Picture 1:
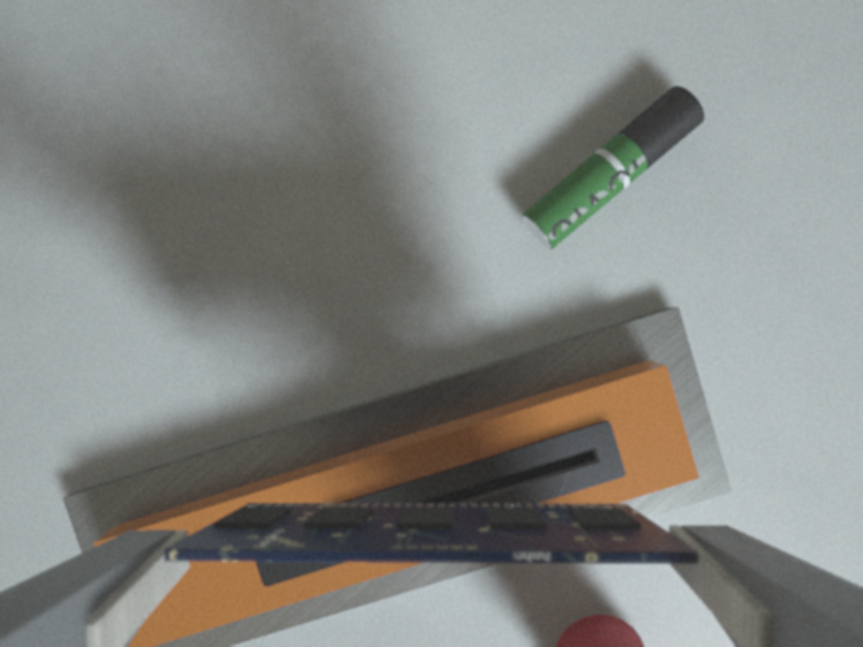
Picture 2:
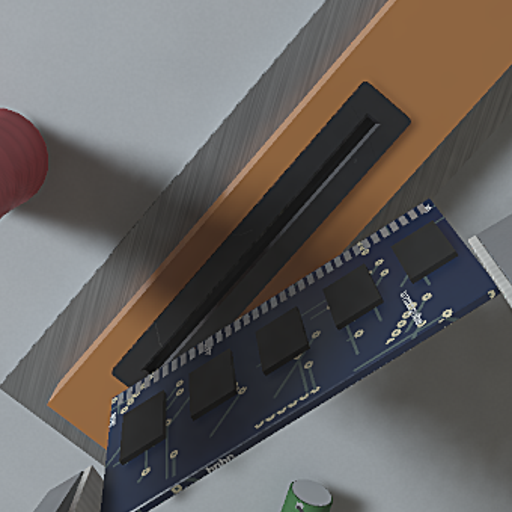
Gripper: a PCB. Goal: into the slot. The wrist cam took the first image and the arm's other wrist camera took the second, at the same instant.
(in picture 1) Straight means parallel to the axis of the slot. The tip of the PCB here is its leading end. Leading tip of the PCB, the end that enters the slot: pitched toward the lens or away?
Away
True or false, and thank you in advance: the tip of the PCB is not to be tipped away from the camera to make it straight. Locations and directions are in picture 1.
True
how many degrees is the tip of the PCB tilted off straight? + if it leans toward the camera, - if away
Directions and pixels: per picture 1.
-9°
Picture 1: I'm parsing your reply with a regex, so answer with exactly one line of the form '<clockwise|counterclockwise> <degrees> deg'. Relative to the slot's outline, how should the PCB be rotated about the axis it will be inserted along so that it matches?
counterclockwise 17 deg
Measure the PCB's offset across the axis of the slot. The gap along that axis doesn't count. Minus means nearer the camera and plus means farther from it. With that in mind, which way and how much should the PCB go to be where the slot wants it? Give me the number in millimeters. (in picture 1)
+5.4 mm
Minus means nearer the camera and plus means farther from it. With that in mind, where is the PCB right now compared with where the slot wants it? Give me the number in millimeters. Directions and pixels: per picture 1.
-5.4 mm
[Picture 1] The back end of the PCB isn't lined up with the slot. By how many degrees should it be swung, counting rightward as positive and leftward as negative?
+2°
